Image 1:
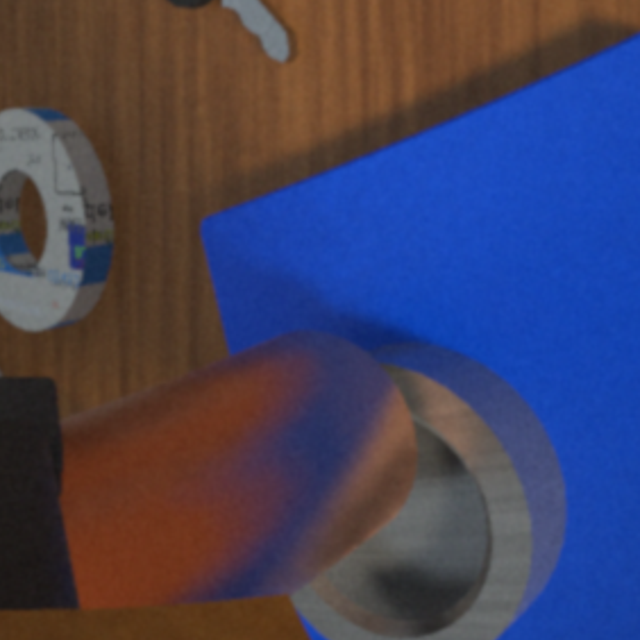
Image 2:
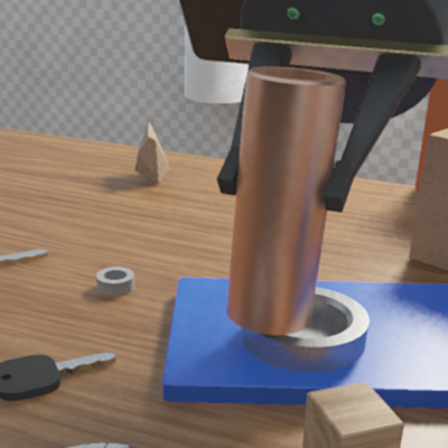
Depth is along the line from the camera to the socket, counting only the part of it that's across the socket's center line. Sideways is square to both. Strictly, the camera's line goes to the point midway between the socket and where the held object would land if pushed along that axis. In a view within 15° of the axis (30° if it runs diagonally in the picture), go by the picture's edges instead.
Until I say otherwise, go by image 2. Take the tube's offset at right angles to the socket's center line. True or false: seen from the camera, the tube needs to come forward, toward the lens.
False
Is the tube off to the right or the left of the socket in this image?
The left
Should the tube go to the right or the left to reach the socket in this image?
The right
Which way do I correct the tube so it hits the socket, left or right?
right
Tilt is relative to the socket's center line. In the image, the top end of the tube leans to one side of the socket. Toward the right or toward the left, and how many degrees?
Toward the right, 3°
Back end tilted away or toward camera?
away
